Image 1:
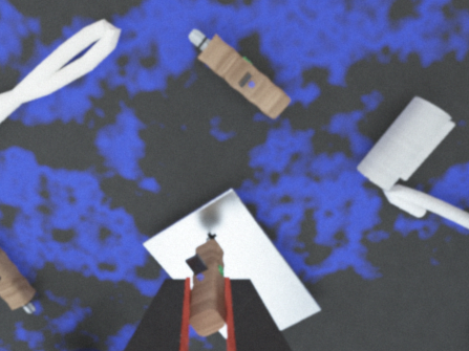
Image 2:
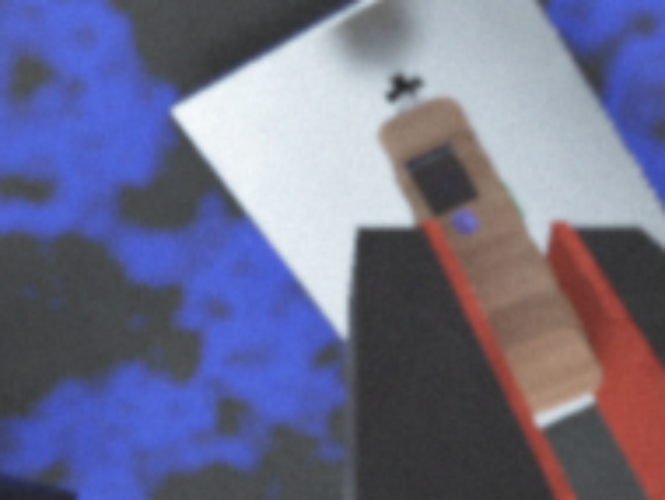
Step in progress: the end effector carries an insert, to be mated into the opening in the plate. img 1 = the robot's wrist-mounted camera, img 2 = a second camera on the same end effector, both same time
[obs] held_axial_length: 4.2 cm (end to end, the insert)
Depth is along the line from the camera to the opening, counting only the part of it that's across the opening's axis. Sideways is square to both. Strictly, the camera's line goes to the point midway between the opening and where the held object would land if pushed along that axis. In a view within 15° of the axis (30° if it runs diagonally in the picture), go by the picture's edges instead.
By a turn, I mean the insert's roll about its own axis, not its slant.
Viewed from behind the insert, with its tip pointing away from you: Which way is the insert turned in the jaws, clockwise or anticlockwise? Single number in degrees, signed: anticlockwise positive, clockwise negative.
+31
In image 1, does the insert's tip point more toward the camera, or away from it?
away
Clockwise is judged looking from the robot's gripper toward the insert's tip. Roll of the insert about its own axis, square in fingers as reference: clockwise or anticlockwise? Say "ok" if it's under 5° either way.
anticlockwise
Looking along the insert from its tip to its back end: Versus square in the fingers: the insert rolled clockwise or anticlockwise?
clockwise
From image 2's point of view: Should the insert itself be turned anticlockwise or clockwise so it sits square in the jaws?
clockwise
